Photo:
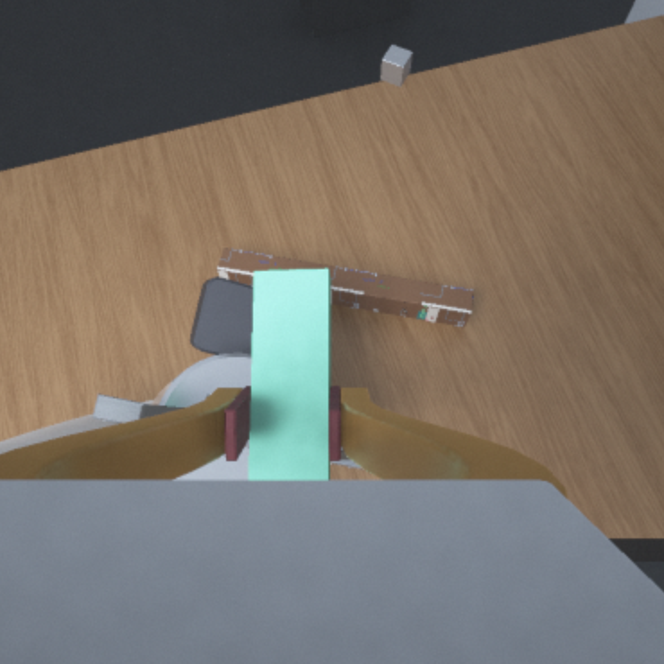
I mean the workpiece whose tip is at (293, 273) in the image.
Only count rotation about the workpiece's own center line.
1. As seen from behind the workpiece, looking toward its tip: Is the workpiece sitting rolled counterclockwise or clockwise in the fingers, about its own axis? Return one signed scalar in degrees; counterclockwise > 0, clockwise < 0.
5
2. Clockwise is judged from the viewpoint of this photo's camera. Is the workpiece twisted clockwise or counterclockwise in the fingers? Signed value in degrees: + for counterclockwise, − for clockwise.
5
